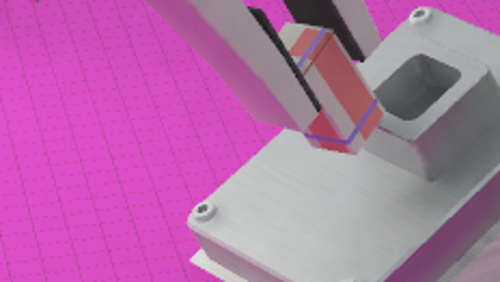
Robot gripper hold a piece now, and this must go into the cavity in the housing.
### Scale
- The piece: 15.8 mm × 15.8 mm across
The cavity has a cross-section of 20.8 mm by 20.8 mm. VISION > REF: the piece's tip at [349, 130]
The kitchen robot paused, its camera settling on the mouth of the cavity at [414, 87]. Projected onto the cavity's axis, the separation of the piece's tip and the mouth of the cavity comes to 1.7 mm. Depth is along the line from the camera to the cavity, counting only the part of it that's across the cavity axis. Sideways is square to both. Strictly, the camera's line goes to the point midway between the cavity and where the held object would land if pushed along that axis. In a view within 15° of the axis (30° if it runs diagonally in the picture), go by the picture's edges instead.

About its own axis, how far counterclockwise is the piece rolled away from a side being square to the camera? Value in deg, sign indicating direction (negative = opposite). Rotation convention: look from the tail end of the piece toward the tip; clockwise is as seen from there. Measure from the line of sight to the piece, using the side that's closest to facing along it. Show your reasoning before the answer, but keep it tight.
Across its tip, its midline runs from [336, 150] to [363, 110]
Square to the camera, that would run from [326, 145] to [372, 115]
So it's rolled about 34° counterclockwise
Answer: +34
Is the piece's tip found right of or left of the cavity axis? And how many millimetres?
20.3 mm left
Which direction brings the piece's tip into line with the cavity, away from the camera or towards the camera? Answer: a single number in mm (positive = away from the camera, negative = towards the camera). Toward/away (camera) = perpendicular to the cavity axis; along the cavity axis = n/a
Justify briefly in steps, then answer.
Tip at [349, 130], cavity at [414, 87]
Gap along the axis ≈ 1.7 mm
Pushed straight in, it lands at [352, 135]
Its miss has a component of 13.5 px towards the camera
Scale that way ≈ 2.28 px/mm
Offset = 13.5 / 2.28 = 5.9 mm
Answer: +5.9
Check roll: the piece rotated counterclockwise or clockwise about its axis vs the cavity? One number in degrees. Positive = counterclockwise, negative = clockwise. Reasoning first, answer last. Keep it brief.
Across its tip, its midline runs from [336, 150] to [363, 110]
Matched to the cavity, that would run from [331, 149] to [367, 111]
So it's rolled about 14° counterclockwise
Answer: +14
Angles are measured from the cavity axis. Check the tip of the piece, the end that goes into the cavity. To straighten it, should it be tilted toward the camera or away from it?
Toward the camera
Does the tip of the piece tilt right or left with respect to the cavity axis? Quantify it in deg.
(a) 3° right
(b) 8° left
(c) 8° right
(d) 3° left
a
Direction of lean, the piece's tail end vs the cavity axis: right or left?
left
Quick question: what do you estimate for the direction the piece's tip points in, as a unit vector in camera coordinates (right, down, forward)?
[0.29, 0.65, 0.70]
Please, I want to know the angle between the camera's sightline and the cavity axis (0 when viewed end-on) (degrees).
53
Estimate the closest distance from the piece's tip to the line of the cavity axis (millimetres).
21.1
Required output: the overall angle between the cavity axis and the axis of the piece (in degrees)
4
